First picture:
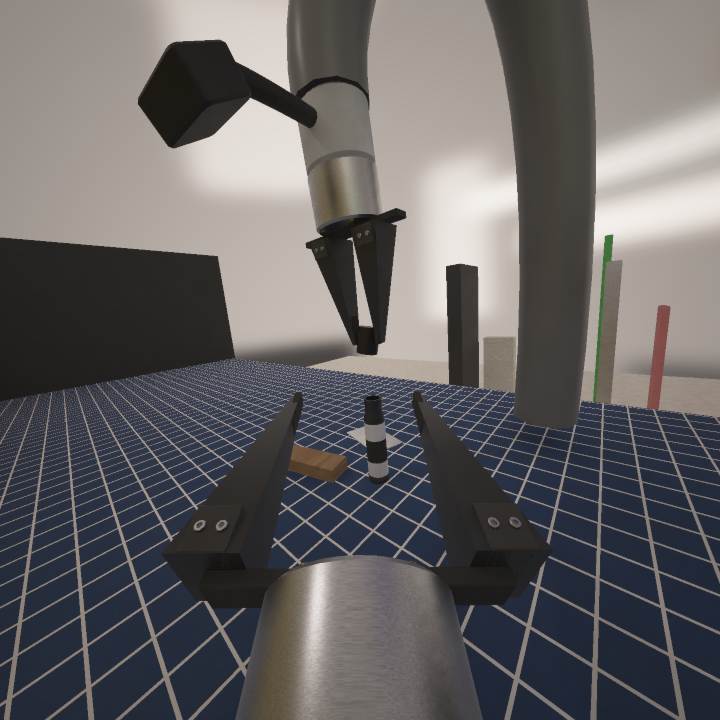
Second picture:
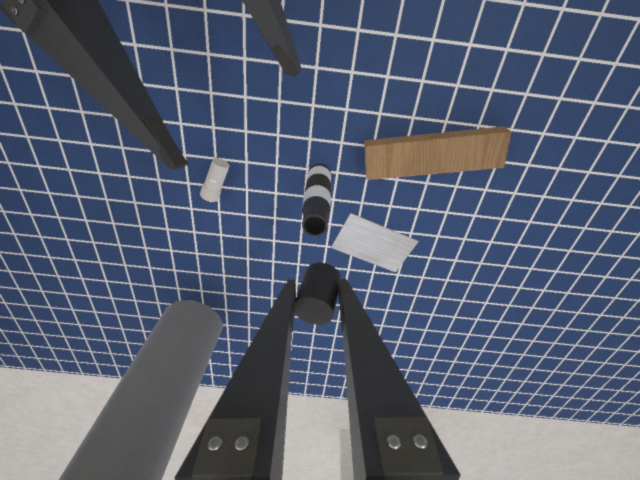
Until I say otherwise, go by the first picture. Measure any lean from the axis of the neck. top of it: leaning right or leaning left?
right
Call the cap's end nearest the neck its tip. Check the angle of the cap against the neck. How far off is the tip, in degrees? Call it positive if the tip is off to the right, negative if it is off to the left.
-11°
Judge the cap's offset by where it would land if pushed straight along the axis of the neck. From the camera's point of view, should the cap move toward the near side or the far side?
Toward the near side.
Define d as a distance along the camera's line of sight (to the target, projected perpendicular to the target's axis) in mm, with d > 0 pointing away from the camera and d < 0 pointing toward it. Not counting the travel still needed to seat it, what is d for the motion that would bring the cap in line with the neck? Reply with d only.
-9.7
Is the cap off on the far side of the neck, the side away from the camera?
Yes
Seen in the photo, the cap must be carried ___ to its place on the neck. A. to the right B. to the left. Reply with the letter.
A
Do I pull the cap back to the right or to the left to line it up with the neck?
right
